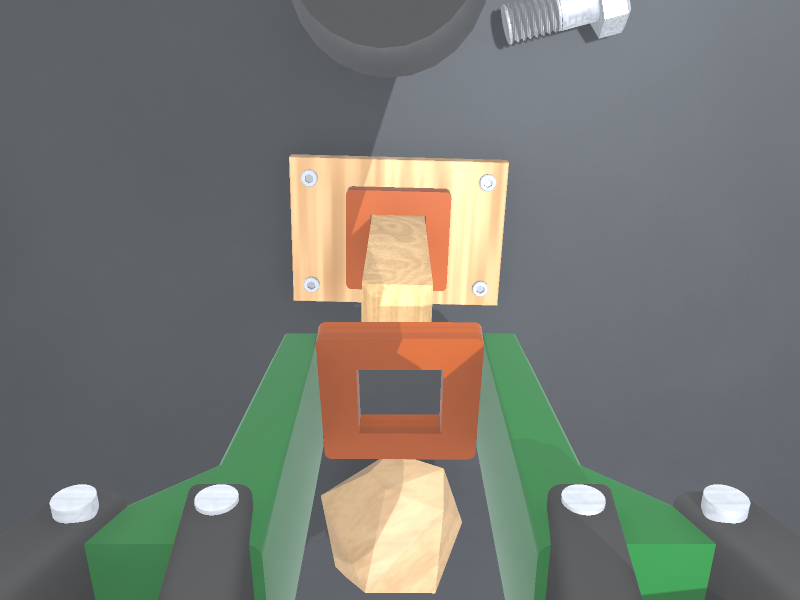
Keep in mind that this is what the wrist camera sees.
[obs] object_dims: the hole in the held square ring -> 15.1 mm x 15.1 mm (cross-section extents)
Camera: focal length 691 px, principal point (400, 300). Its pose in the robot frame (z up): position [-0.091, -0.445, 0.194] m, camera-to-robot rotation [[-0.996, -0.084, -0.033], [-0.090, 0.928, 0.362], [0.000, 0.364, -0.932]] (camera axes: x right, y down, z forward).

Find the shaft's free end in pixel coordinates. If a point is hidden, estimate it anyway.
(396, 321)

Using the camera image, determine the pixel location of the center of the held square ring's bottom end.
(400, 384)

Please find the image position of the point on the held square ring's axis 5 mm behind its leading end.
(399, 402)

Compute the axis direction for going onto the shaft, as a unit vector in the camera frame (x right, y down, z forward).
[0.00, -0.36, 0.93]

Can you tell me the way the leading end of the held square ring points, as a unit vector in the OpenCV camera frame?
[0.00, -0.55, 0.84]

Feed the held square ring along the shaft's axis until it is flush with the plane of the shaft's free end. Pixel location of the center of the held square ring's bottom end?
(400, 350)

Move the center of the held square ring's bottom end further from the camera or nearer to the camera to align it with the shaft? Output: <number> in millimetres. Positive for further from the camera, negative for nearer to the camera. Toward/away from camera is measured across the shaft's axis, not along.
-6.5

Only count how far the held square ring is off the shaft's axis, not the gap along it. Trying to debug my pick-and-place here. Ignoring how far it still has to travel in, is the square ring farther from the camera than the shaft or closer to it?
Farther

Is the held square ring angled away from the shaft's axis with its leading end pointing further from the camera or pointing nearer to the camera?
nearer

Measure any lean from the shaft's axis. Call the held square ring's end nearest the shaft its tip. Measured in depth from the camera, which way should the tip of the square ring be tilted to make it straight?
Away from the camera

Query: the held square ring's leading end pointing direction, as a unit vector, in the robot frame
[0.02, -0.21, -0.98]

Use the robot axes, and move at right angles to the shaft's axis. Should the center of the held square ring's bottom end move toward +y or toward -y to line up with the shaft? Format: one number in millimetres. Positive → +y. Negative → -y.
-6.4

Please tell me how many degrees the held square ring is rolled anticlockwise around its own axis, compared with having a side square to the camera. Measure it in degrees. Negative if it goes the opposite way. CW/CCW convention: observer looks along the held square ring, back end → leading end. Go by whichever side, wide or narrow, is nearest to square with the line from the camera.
0

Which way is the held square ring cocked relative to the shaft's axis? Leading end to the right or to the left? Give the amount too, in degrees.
0°

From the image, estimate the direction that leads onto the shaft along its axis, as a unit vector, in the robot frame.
[0.00, 0.00, -1.00]

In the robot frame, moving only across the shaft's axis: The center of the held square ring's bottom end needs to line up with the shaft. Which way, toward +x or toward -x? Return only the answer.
+x

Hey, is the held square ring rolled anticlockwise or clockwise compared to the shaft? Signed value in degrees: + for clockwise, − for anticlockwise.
-1

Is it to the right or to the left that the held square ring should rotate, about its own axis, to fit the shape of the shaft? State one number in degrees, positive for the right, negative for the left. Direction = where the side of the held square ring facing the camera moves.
+1
